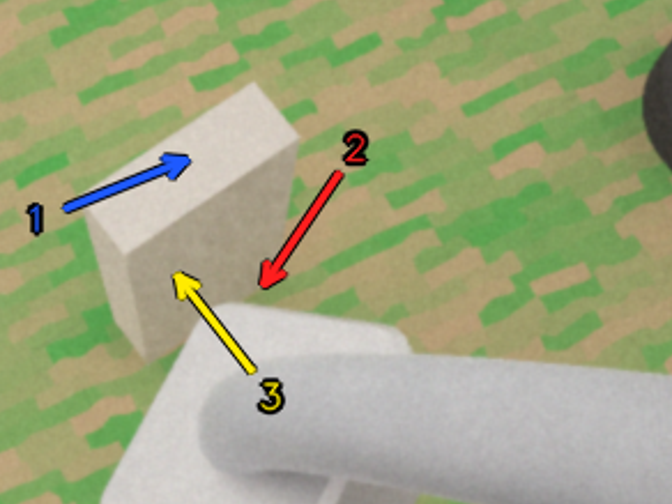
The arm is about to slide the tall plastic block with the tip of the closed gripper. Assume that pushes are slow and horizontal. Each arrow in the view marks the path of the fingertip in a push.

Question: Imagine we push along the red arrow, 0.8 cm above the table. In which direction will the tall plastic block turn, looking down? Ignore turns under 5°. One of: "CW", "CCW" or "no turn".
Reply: CW

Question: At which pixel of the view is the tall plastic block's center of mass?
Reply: (193, 242)

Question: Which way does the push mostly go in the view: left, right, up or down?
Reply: down

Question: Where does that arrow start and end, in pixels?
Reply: From (338, 174) to (264, 283)
